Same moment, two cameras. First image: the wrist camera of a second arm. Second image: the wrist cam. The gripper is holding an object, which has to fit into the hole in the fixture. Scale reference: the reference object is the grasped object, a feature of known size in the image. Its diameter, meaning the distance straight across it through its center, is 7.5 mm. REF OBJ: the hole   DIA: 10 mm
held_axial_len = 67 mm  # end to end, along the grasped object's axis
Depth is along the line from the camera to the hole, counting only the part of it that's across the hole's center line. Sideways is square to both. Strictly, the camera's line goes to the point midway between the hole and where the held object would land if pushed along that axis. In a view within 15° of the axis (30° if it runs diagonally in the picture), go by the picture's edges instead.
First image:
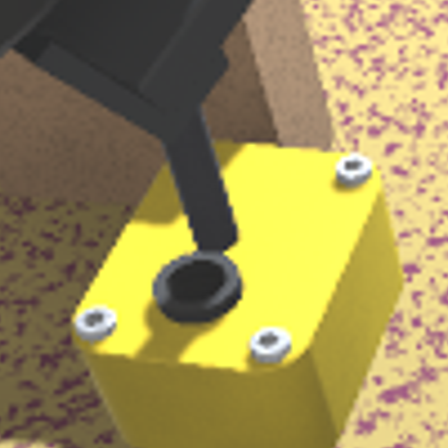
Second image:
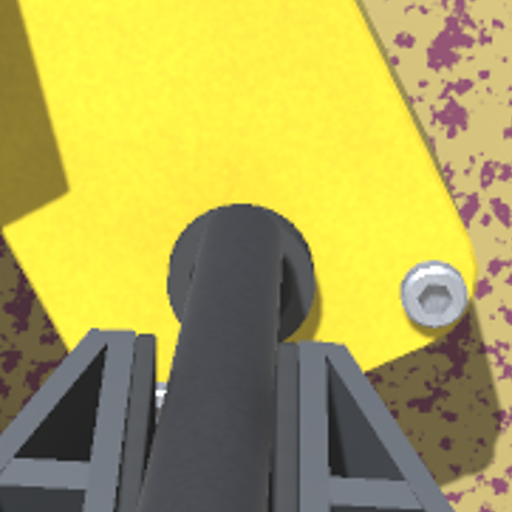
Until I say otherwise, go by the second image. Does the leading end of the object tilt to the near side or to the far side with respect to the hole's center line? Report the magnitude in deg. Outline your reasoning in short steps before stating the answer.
Leading end at (241, 244)
30 mm back along its center line: (218, 402)
If it were straight, that would be at (237, 425)
The difference has a component of 22.6 px to the near side
At about 13.17 px/mm, that's 22.6 / 13.17 = 1.7 mm
Its tail end leans asin(1.7 / 30) = 3° that way, so its leading end points to the far side
So: 3 deg to the far side
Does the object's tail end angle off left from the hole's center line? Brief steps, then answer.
Leading end at (241, 244)
30 mm back along its center line: (218, 402)
If it were straight, that would be at (237, 425)
The difference has a component of 19.7 px left
At about 14.56 px/mm, that's 19.7 / 14.56 = 1.4 mm
Its tail end leans asin(1.4 / 30) = 3° that way, so its leading end points right
So: yes
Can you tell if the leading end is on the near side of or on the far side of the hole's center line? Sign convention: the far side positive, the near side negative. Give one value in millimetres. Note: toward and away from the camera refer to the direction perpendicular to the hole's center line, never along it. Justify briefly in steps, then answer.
The second image: leading end at (241, 244), hole at (241, 285)
The first image: leading end at (217, 239), hole at (195, 280)
Let g be the gap along the axis, d the offset away from the second image's camera, and s the offset to the right in the second image
s ≈ 0.0 mm
In the second image it looks -3.7 mm out along the axis: 0.43 g + 0.9 d = -3.7
In the first image it looks 5.3 mm out along the axis: 0.75 g - 0.3 d - 0.59 s = 5.3
Solving: g = 4.6 mm, d = -6.3 mm
So: -6.3
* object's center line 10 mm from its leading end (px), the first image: (201, 190)
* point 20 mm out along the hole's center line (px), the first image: (160, 188)
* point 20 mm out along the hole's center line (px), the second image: (238, 396)
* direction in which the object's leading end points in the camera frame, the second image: [0.05, -0.16, 0.99]
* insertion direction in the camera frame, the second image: [0.01, -0.21, 0.98]
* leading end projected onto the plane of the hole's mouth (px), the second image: (242, 224)
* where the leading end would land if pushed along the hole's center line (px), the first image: (224, 259)
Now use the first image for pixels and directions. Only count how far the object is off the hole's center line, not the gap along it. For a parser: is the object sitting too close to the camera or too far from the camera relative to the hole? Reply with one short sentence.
It is too far from the camera.
